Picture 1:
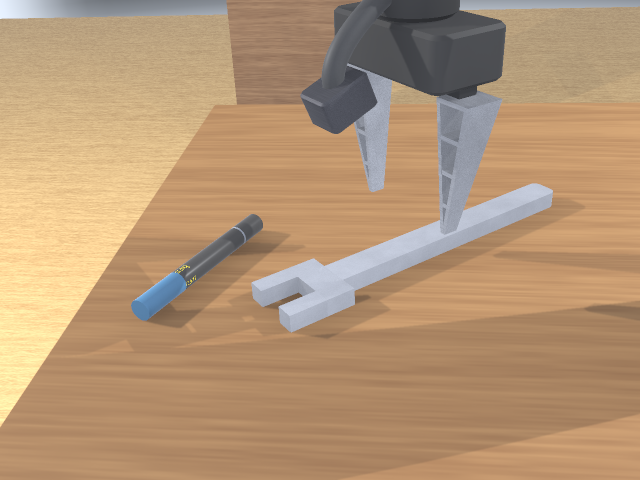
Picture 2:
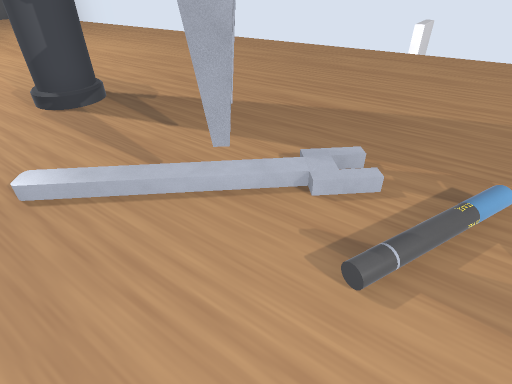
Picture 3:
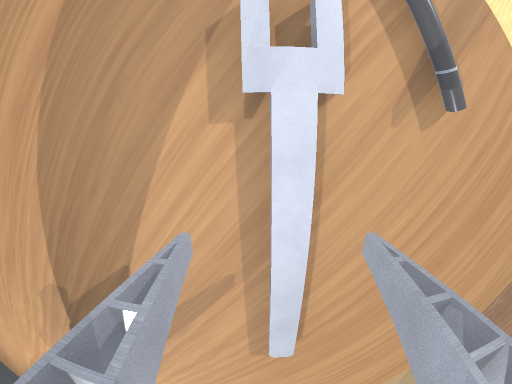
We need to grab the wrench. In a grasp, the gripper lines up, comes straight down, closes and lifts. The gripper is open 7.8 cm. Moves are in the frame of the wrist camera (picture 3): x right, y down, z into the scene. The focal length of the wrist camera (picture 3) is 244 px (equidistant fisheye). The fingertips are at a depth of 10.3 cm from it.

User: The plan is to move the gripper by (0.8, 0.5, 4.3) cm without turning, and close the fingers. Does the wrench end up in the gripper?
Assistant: Yes.
